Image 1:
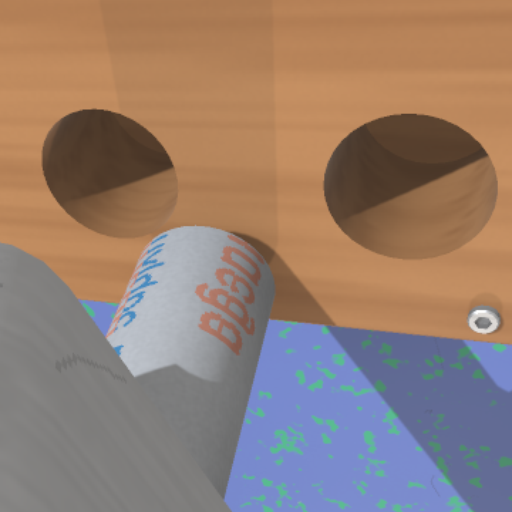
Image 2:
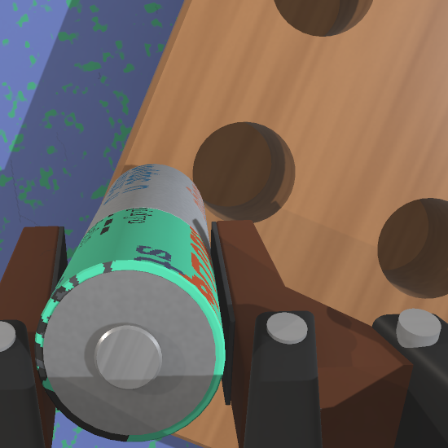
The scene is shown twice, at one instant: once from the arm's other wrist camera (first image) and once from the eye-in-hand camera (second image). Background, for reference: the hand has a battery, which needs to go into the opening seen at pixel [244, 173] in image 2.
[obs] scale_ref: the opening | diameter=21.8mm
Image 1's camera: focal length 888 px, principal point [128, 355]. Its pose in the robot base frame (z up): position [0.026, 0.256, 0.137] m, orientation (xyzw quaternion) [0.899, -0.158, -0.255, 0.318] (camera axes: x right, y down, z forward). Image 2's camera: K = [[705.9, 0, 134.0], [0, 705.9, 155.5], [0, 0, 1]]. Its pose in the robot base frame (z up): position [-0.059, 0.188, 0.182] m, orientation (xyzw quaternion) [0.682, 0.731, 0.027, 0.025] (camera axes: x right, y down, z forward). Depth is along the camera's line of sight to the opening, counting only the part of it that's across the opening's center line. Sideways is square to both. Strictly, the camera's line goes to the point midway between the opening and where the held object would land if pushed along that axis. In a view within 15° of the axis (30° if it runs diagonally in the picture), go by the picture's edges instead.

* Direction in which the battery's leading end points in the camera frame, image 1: [0.27, -0.69, 0.67]
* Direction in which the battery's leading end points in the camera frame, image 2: [0.07, -0.14, 0.99]
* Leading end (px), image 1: [205, 281]
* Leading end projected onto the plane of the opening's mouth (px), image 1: [213, 265]
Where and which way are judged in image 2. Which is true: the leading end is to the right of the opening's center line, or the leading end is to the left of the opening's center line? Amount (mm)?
19 mm left
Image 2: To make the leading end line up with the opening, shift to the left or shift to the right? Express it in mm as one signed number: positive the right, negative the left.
19
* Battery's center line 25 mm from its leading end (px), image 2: [148, 245]
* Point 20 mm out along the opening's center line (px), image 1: [52, 254]
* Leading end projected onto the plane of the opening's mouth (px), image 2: [153, 210]
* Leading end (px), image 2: [153, 213]
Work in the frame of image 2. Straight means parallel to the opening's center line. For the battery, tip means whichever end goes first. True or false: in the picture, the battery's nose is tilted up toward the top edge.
True
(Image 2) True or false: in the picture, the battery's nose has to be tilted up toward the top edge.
False
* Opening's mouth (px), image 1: [108, 177]
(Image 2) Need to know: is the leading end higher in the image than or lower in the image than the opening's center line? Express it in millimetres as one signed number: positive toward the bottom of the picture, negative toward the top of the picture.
8
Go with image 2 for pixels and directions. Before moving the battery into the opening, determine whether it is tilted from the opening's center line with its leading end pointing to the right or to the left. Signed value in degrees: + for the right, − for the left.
4
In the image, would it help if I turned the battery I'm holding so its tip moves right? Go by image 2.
No
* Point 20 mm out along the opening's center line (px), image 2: [260, 183]
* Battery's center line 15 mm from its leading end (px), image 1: [182, 350]
